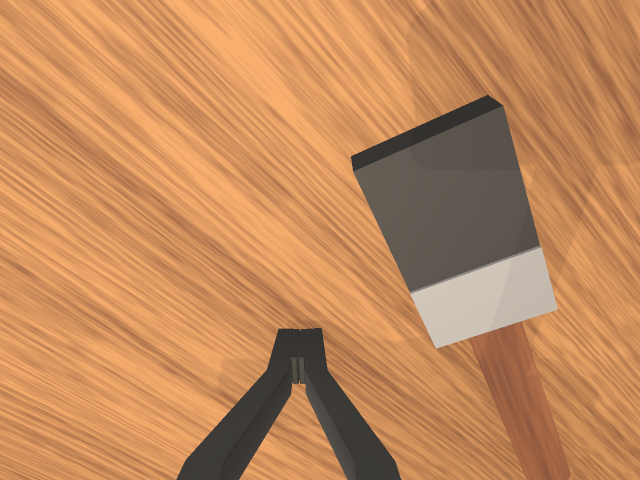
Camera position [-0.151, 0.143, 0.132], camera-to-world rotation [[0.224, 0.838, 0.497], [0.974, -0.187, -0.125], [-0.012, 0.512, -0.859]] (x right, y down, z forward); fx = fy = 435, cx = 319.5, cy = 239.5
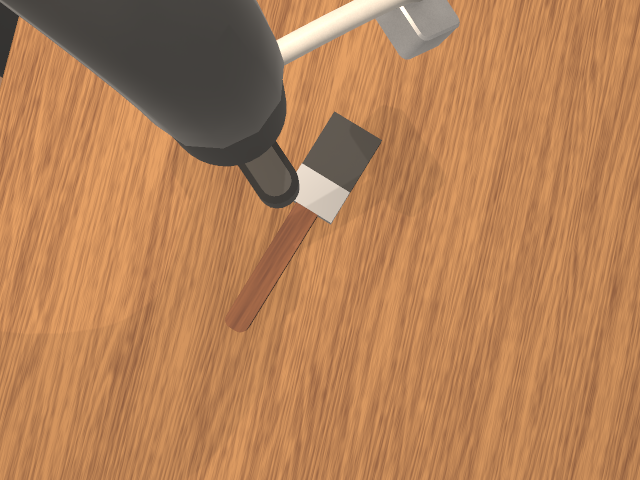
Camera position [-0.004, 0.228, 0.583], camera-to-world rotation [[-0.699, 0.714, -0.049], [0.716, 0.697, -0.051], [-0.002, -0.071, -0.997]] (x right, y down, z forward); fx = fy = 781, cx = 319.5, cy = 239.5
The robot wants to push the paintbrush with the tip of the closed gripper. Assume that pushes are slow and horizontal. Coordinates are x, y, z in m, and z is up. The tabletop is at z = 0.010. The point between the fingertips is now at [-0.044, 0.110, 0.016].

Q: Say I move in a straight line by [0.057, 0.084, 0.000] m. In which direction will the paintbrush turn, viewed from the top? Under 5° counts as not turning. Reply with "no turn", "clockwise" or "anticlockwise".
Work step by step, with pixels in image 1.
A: The push goes from [300, 341] to [538, 410].
In image 1, it goes mostly right.
The center of mass is at [488, 316].
The push's line passes below the center of mass.
Pushing right, below the center of mass, turns it counterclockwise.
Answer: anticlockwise

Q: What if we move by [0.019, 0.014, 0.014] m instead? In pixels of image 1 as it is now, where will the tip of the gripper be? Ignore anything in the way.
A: [350, 402]

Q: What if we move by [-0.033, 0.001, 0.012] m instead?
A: [276, 289]
